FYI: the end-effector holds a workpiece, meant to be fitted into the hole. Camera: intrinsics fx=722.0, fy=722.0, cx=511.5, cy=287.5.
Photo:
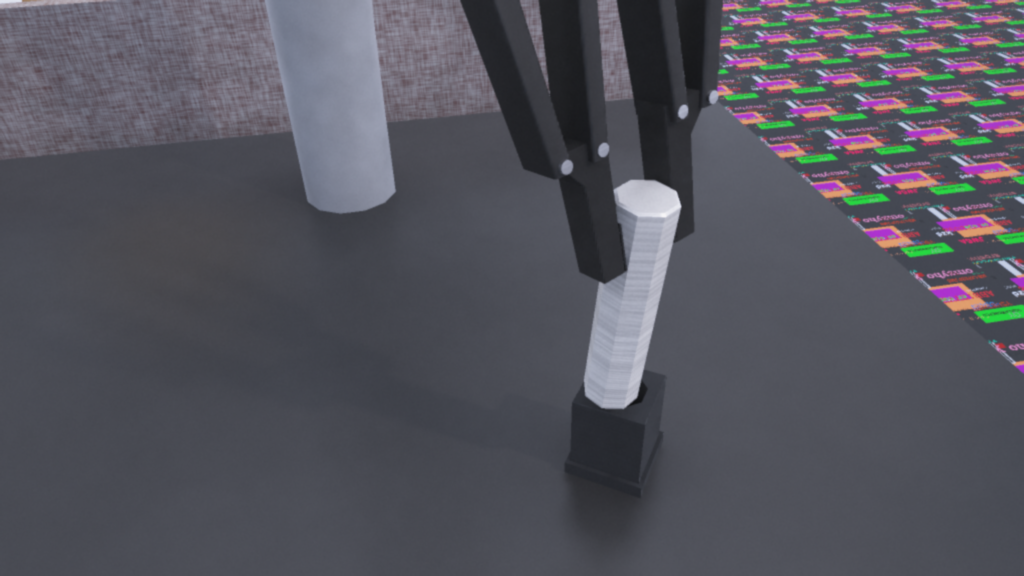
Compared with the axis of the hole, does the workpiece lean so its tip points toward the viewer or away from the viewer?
Away

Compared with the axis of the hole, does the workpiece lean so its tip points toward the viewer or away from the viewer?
Away

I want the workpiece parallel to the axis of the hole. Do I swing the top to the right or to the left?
Left

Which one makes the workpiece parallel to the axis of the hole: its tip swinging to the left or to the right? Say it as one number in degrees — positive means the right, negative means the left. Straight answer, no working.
5

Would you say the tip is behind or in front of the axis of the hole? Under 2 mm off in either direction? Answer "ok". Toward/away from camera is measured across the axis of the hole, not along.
In front

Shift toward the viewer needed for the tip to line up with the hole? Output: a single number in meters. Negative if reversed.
-0.0091

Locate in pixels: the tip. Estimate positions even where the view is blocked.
(609, 390)

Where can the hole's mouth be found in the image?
(620, 388)

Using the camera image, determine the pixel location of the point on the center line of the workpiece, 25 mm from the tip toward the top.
(617, 350)

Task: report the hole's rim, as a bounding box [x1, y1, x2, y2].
[593, 370, 647, 407]

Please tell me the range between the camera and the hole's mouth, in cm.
33.5 cm

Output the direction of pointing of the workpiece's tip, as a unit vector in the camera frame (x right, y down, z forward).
[-0.04, 0.76, 0.65]

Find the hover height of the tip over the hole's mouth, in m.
0.0070 m

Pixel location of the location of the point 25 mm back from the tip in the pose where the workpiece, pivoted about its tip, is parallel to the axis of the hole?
(613, 346)

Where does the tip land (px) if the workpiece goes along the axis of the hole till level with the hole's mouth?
(609, 401)
